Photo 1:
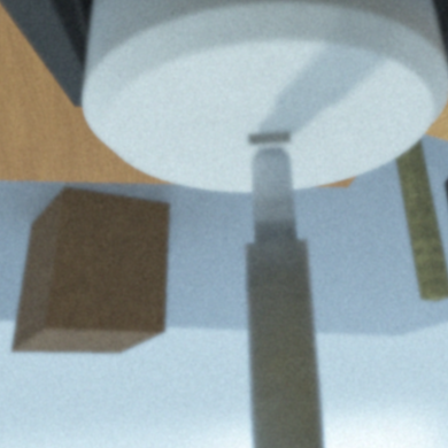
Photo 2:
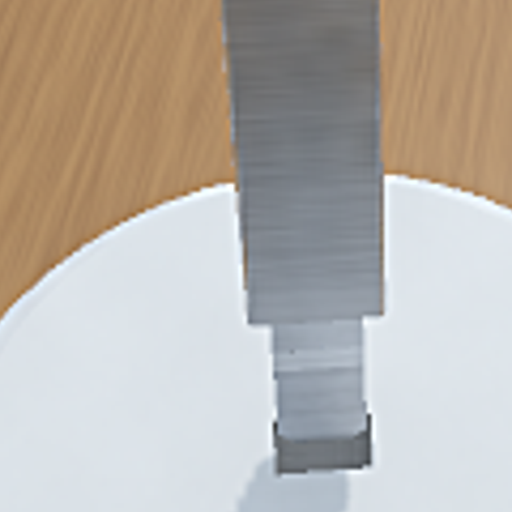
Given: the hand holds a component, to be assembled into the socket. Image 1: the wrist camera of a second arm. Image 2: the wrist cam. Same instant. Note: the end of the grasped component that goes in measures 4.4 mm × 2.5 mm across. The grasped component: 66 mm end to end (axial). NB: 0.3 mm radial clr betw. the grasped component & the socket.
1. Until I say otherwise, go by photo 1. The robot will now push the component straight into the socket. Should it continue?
Yes. It's lined up and straight, so slide it straight in.
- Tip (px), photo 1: (270, 150)
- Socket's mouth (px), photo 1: (269, 138)
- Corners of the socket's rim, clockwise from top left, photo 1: (247, 133), (291, 130), (291, 142), (248, 145)
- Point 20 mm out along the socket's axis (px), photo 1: (280, 319)
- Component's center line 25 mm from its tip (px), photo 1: (285, 391)
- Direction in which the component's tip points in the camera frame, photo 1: [-0.09, -0.86, 0.50]
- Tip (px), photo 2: (322, 427)
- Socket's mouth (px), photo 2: (323, 443)
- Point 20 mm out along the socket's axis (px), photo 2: (310, 201)
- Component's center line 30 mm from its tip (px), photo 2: (301, 32)
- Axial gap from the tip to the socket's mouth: 1.5 mm
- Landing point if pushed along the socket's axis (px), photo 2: (323, 443)
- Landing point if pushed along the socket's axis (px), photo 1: (269, 138)
